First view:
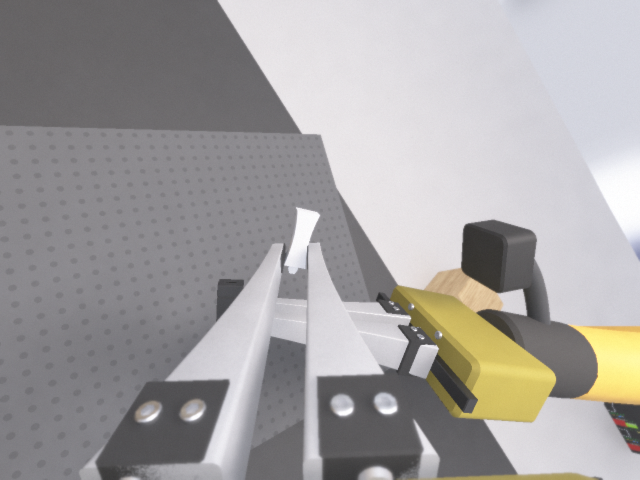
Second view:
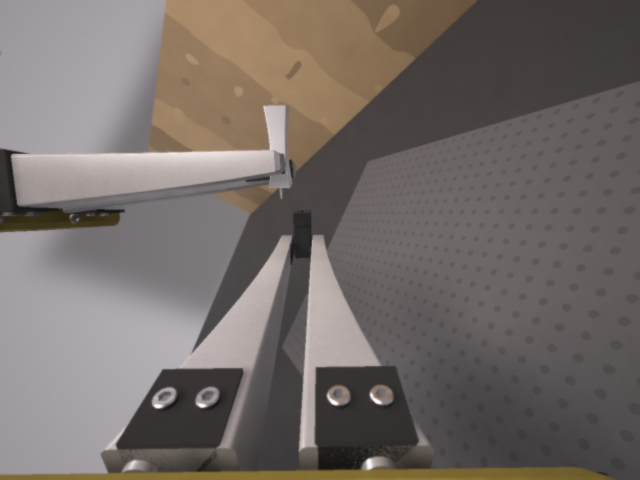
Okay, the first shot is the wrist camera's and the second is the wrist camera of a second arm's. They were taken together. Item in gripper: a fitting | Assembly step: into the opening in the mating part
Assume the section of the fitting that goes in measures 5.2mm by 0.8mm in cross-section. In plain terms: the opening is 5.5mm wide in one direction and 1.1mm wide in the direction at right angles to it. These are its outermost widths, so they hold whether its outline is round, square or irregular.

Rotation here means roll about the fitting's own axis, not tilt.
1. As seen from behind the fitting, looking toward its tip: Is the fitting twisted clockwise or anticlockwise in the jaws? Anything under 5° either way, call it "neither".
Anticlockwise
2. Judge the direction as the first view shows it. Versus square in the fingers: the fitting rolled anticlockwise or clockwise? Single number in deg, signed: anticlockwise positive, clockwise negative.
10
